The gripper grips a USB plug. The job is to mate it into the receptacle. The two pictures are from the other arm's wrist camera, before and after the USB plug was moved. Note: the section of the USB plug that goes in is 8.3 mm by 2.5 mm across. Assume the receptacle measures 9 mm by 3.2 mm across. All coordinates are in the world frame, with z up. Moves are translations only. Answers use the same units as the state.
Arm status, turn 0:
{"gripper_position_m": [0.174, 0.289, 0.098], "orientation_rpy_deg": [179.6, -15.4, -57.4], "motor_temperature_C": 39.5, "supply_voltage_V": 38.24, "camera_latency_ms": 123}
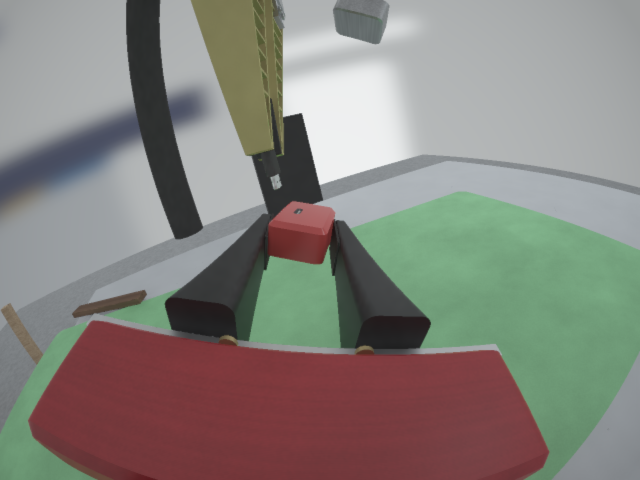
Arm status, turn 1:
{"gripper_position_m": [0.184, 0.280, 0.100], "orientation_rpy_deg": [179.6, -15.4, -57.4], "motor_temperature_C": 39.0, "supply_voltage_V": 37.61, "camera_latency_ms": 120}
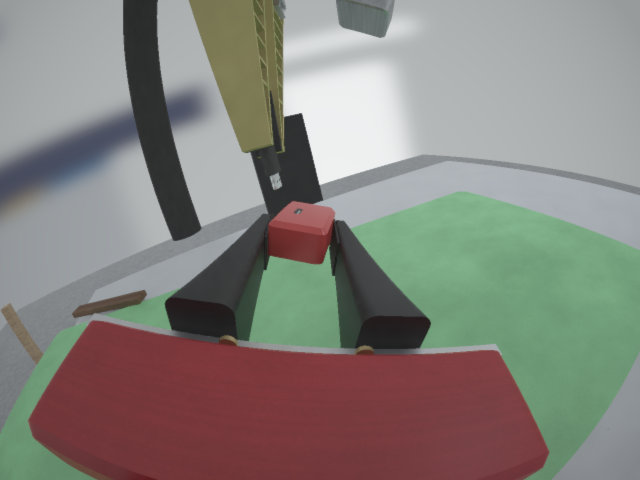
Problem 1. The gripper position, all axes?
[0.184, 0.280, 0.100]
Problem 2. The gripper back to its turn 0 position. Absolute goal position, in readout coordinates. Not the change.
[0.174, 0.289, 0.098]
